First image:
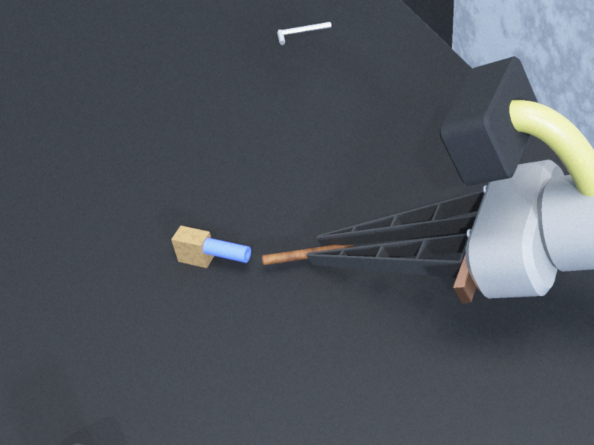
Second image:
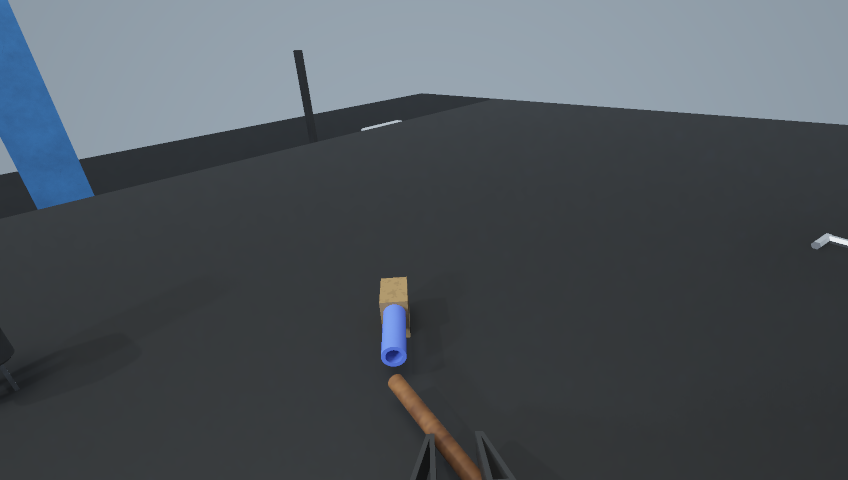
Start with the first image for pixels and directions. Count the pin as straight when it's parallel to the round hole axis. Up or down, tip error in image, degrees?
Down 21°
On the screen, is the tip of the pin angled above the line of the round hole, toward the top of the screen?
No
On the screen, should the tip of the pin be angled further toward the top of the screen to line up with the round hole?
Yes
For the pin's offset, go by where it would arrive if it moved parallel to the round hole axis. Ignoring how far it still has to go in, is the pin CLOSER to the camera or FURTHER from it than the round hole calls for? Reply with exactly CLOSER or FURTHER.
FURTHER
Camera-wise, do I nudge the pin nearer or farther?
nearer
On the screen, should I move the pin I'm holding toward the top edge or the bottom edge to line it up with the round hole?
top
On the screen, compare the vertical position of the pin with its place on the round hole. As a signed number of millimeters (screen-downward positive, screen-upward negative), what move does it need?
-1.4 mm
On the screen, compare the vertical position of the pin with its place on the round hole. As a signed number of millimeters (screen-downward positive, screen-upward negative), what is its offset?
+1.4 mm
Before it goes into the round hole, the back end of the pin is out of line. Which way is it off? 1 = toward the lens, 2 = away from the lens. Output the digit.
2
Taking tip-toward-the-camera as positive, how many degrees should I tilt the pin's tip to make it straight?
-25 degrees
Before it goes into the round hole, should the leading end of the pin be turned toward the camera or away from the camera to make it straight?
away
